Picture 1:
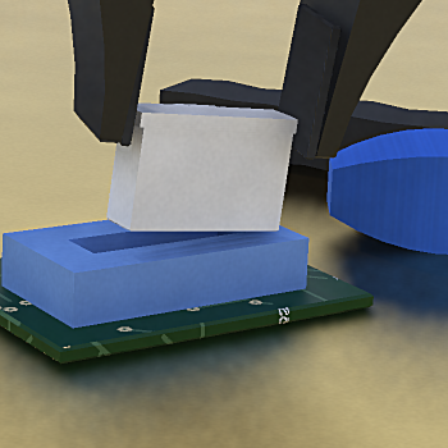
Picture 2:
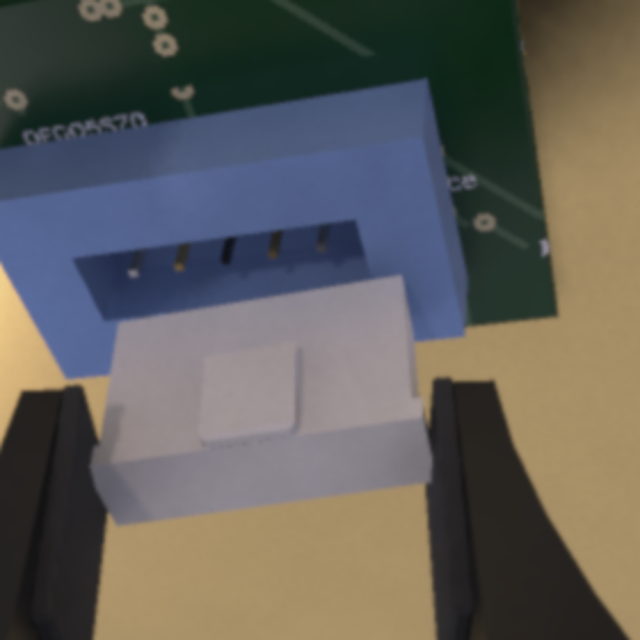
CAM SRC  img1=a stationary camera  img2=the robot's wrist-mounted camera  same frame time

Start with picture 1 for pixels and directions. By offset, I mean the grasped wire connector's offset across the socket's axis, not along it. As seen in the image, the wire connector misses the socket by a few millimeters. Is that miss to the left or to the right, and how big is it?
To the right, 4.9 mm

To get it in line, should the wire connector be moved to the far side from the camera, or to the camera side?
To the far side from the camera, 2.2 mm.

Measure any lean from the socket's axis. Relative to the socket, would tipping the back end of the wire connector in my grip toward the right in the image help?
No

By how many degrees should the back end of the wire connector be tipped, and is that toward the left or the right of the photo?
5.5°, toward the left.

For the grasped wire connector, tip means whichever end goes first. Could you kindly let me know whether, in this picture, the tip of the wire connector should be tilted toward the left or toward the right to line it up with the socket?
The tip should be tilted toward the right.

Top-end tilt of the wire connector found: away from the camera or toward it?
The top end is tilted 3.4° away from the camera.

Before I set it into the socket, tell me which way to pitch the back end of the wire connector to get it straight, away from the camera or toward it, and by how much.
Toward the camera by 3.4°
